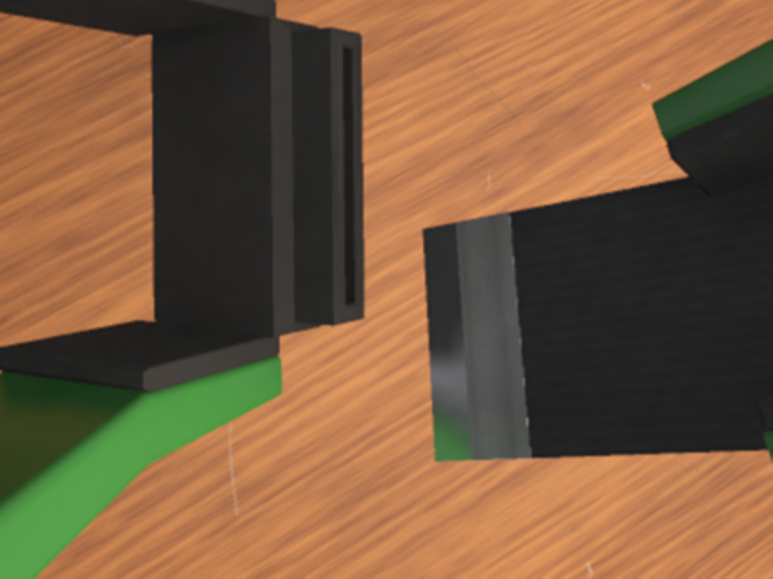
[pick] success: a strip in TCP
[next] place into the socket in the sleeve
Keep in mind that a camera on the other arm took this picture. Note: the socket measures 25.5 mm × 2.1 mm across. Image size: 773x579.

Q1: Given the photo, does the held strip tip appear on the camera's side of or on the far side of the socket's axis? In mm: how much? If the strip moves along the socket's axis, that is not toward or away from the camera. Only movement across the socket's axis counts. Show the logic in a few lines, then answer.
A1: Tip at [430, 340], socket at [350, 175]
Gap along the axis ≈ 3.8 mm
Pushed straight in, it lands at [397, 337]
Its miss has a component of 52.7 px away from the camera
Scale that way ≈ 4.82 px/mm
Offset = 52.7 / 4.82 = 10.9 mm
Answer: Far side, 10.9 mm
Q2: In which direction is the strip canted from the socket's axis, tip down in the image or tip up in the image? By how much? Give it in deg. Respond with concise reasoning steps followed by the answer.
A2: Tip at [430, 340]
30 mm back along its center line: [742, 303]
If it were straight, that would be at [752, 374]
The difference has a component of 70.5 px up in the image
At about 11.81 px/mm, that's 70.5 / 11.81 = 6.0 mm
Its tail end leans asin(6.0 / 30) = 12° that way, so its tip points down in the image
Answer: Down, 12°
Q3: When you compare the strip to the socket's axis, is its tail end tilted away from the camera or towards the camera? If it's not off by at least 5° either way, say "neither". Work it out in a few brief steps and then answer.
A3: If it were straight, the strip would be seen about 64° from end-on
It's seen about 62° from end-on
Its tail end leans 64 - 62 = 2° towards the camera, so its tip points away from the camera
Answer: neither
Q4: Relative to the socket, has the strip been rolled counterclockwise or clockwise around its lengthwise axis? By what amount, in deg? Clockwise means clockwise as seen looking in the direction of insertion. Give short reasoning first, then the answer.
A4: Across its tip, its midline runs from [424, 231] to [436, 459]
Matched to the socket, that would run from [408, 228] to [453, 456]
So it's rolled about 17° clockwise
Answer: Clockwise, 17°
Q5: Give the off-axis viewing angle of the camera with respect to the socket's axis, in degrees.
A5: 59°
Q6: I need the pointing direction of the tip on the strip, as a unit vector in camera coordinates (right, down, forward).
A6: [-0.76, 0.22, 0.62]
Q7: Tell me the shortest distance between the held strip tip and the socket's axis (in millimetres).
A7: 19.6 mm
